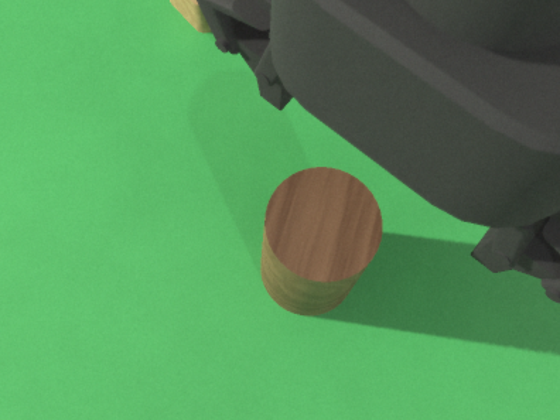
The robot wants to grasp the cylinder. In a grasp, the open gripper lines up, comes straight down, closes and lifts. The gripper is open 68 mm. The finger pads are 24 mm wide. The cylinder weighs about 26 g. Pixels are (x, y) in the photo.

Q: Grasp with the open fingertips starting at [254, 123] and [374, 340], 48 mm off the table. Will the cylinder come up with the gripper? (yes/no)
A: yes
